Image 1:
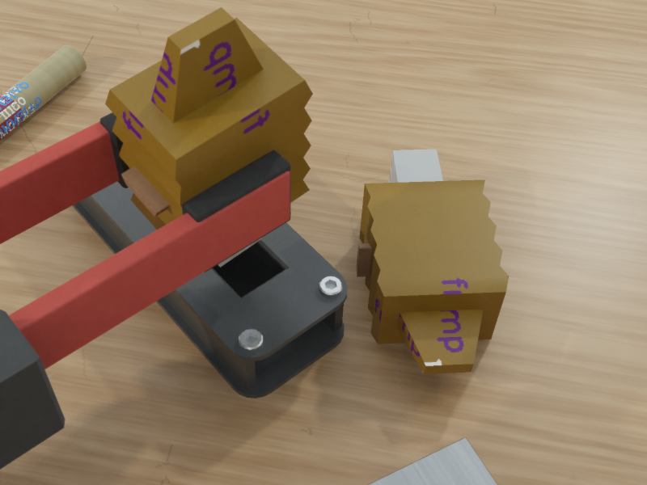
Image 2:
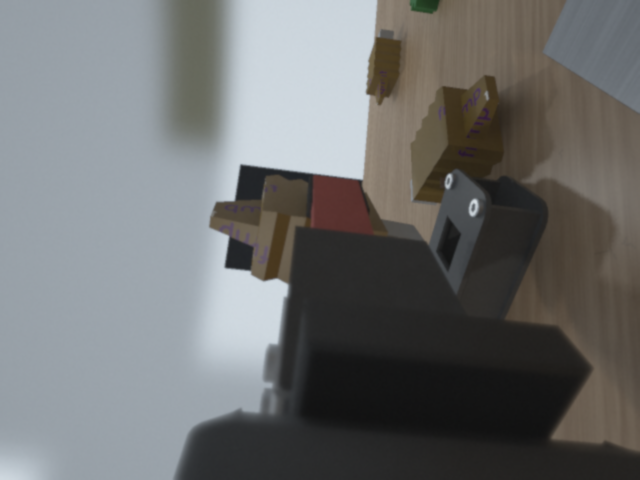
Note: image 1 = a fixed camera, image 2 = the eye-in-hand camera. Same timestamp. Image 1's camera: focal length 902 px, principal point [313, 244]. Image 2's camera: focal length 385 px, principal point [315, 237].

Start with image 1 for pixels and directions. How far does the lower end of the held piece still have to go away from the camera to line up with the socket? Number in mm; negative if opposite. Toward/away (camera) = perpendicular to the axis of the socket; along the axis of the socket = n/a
+1.3
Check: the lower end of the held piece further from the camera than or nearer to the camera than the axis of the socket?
nearer
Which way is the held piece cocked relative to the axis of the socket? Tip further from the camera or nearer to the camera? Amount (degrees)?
further, 7 deg
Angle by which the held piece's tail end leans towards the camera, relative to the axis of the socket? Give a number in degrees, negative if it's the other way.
+7
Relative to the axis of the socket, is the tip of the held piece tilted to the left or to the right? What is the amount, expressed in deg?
right, 1 deg
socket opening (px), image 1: [246, 264]
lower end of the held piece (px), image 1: [225, 236]
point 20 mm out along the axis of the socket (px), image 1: [243, 217]
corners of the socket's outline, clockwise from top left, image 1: [207, 260], [251, 234], [285, 267], [240, 296]
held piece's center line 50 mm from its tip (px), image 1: [211, 115]
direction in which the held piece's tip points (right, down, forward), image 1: [-0.02, 0.53, 0.85]
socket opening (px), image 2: [447, 243]
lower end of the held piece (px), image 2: [414, 249]
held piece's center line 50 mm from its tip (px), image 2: [286, 226]
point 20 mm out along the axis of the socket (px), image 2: [398, 237]
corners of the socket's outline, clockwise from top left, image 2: [447, 217], [460, 234], [448, 270], [436, 250]
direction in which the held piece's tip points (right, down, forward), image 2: [0.97, 0.17, 0.17]
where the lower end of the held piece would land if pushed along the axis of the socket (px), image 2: [450, 253]
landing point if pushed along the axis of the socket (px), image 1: [228, 269]
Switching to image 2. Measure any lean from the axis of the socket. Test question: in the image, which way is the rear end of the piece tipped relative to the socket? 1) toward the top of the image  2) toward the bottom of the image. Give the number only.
1
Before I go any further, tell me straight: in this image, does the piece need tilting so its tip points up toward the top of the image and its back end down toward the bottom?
Yes
